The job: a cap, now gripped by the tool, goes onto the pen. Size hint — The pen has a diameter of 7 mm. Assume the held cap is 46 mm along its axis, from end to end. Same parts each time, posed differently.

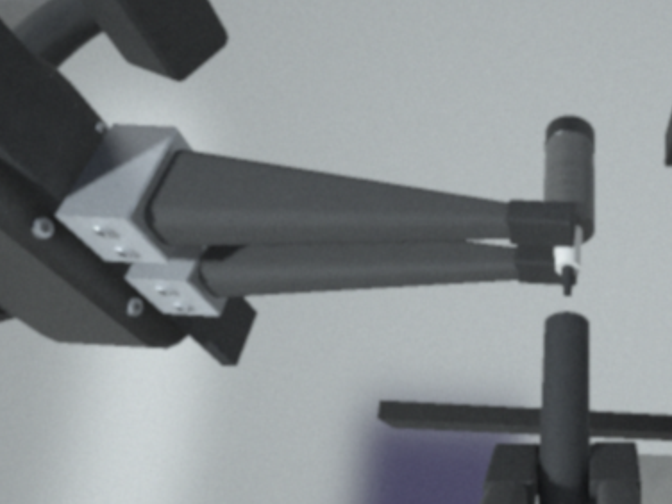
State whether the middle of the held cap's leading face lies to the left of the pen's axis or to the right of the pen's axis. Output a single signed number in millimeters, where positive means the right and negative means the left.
0.0

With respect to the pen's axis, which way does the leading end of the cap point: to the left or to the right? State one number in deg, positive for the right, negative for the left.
0

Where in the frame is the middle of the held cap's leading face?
(567, 322)

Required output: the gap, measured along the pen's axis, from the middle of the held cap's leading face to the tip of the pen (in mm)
8.1

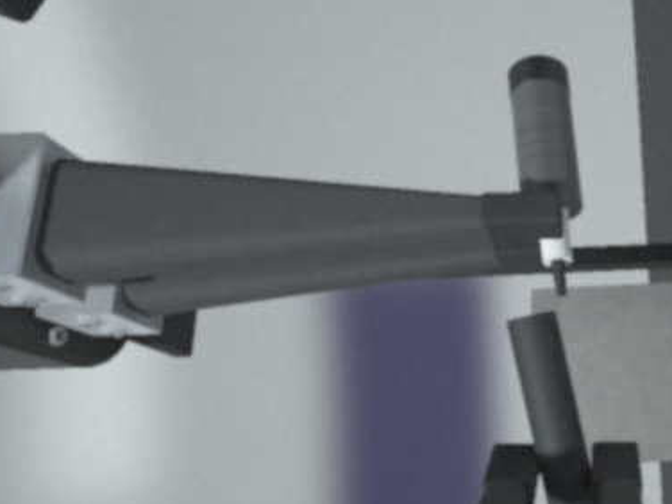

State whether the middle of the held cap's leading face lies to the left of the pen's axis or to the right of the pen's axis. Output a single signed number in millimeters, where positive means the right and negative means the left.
-7.0

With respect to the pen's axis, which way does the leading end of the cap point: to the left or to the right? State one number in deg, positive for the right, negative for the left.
-7

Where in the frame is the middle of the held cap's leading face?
(531, 315)

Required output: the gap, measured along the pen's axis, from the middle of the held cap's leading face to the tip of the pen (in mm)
3.9

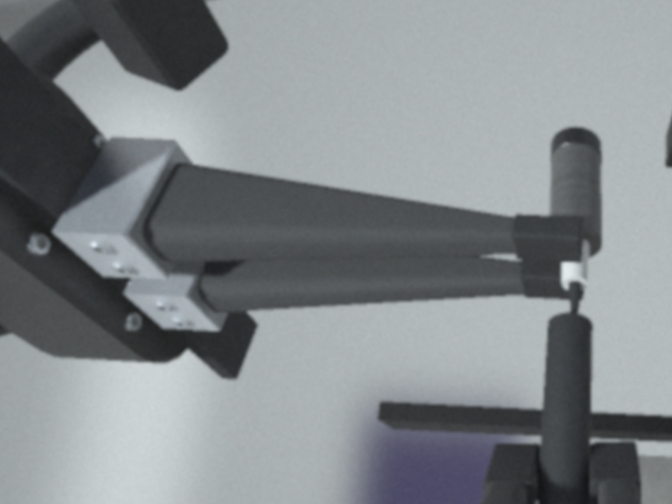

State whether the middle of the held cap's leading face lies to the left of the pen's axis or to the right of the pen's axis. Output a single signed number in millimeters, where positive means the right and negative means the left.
-1.0

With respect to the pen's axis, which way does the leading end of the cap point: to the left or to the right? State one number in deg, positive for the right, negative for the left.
1

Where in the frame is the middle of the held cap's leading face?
(570, 323)

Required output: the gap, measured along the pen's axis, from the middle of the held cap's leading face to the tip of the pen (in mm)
2.8

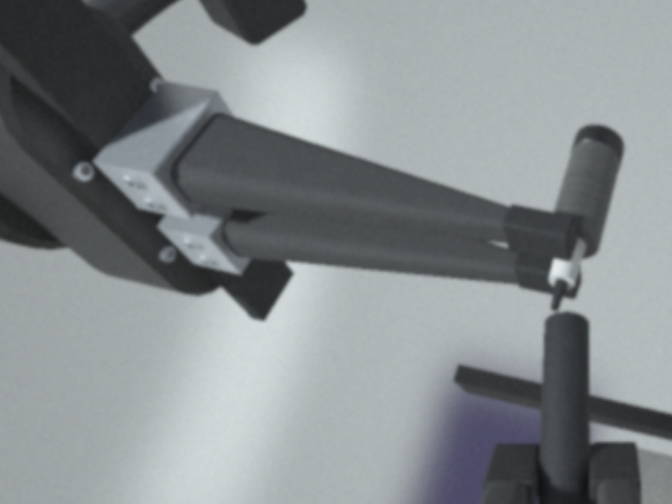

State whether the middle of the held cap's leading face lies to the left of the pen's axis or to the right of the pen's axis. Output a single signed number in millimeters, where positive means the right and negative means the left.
3.8

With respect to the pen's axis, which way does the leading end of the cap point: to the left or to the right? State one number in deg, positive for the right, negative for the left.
-12

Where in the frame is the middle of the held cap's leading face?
(567, 322)

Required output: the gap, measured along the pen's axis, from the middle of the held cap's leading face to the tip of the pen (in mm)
1.9
